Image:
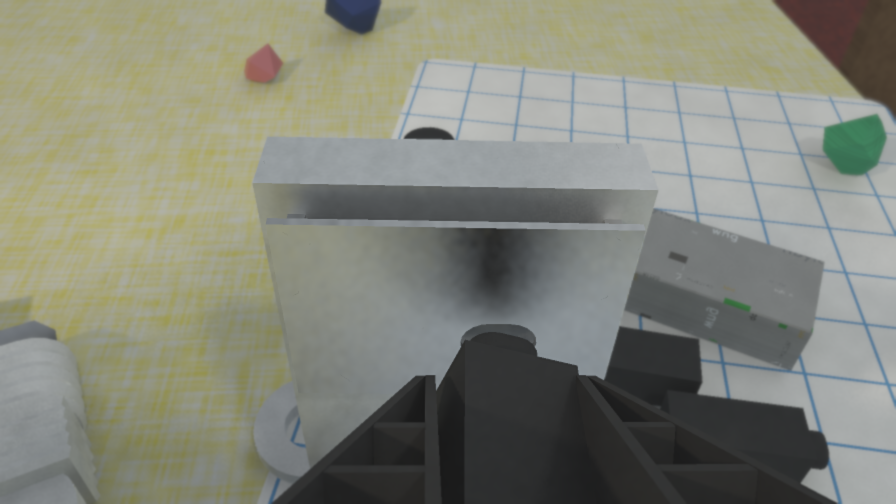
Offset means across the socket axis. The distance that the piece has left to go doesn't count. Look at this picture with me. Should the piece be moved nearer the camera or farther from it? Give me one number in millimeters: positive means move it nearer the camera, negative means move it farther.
-5.0 mm

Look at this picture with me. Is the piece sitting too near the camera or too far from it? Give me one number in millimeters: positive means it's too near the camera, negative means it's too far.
+5.0 mm

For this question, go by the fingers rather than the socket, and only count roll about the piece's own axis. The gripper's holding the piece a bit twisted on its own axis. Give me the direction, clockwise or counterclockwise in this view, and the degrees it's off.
Clockwise, 17°

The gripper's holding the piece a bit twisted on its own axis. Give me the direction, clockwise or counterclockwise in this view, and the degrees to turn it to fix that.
Counterclockwise, 17°

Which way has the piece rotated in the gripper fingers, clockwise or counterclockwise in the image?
Clockwise

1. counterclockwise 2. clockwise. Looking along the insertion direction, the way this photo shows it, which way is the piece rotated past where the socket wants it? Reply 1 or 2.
2

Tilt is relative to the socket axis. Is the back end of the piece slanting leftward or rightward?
It slants leftward.

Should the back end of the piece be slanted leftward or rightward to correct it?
It should be slanted rightward.
